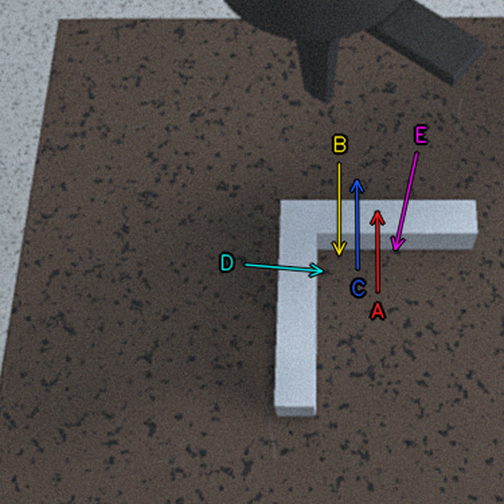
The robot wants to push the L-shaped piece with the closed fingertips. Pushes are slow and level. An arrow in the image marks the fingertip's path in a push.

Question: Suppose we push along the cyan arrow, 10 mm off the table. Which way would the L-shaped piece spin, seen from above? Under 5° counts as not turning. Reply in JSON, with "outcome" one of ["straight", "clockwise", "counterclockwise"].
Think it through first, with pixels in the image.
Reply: The push goes from [245, 264] to [321, 271].
In the image, it goes mostly right.
The center of mass is at [341, 269].
The push's line passes through the center of mass.
Pushing right, through the center of mass, slides it with almost no turn.
Answer: {"outcome": "straight"}
